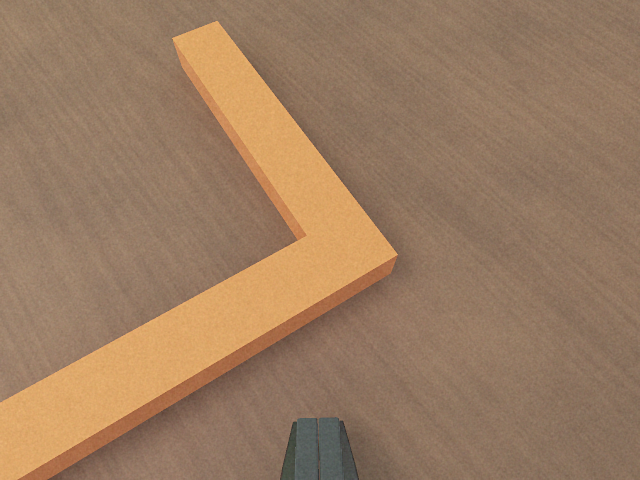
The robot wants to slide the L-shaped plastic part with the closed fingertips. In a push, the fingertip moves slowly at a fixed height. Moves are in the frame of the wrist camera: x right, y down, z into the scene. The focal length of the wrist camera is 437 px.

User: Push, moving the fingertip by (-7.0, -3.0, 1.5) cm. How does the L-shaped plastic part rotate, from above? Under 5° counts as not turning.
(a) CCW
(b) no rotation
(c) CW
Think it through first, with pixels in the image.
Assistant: The push goes from (318, 441) to (100, 325).
In the image, it goes mostly left.
The center of mass is at (232, 227).
The push's line passes below the center of mass.
Pushing left, below the center of mass, turns it clockwise.
Answer: c

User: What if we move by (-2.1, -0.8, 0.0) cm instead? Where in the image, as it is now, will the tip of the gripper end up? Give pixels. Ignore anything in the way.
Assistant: (244, 412)

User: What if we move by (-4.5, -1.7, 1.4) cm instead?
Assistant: (177, 366)

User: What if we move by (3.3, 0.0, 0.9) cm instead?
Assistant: (426, 427)
